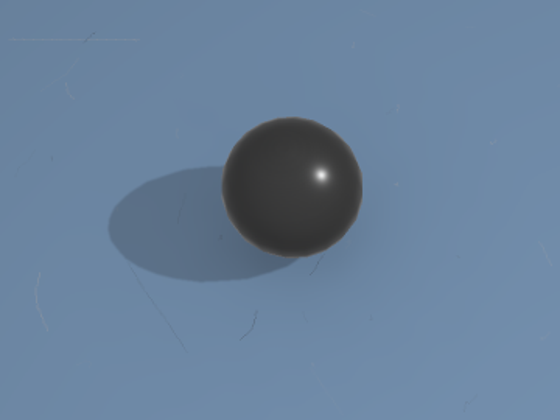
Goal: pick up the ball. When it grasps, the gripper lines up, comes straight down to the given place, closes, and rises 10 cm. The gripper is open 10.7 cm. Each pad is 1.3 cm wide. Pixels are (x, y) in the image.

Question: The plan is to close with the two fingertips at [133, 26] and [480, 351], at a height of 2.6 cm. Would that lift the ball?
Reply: No.
